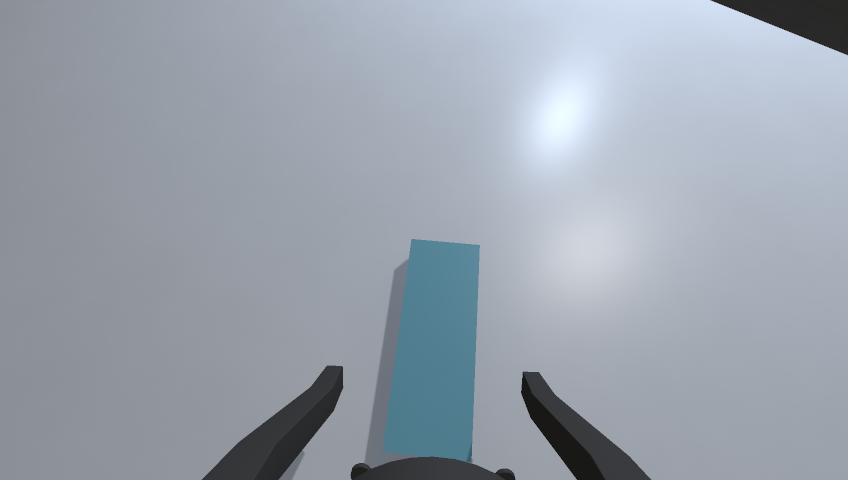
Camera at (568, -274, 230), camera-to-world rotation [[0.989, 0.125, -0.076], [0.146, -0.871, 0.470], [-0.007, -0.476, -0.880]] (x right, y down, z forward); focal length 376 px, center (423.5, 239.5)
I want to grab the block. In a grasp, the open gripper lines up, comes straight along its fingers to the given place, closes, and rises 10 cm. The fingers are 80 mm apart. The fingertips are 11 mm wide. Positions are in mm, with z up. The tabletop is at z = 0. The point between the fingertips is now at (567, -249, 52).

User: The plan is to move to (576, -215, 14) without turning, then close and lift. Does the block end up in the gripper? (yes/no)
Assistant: yes

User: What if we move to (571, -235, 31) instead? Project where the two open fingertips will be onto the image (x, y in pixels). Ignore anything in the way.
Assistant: (364, 356) and (520, 361)

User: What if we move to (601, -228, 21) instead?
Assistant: (424, 355) and (573, 359)
